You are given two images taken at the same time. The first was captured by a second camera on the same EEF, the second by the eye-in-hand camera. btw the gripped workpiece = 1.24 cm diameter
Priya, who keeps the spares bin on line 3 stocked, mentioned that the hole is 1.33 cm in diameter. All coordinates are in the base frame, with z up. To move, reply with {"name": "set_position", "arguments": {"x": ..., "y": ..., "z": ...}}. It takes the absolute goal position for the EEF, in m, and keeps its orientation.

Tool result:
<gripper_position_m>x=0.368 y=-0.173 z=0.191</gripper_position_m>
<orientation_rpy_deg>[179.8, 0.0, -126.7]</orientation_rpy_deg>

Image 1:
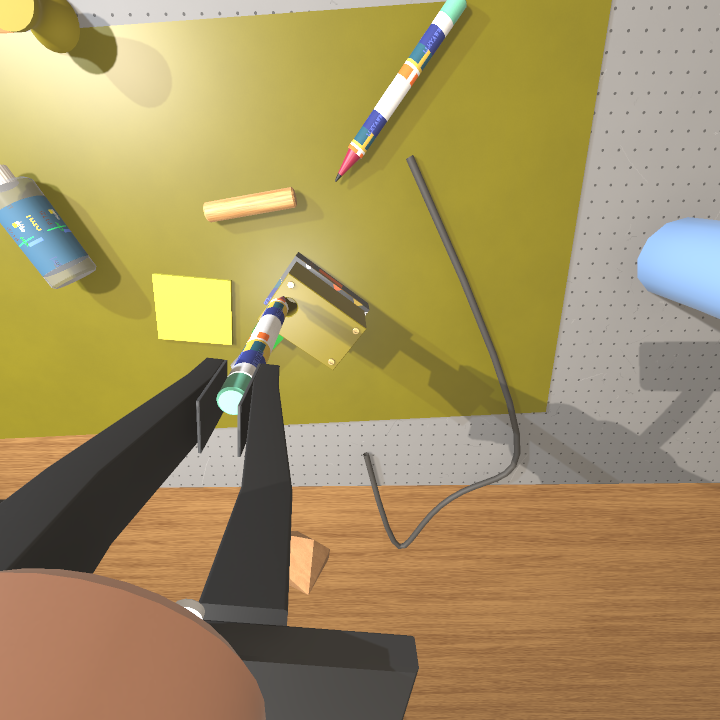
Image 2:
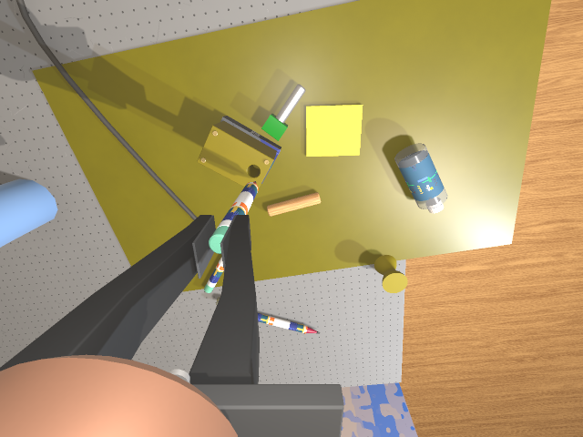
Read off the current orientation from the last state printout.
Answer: [179.8, 0.0, -126.7]
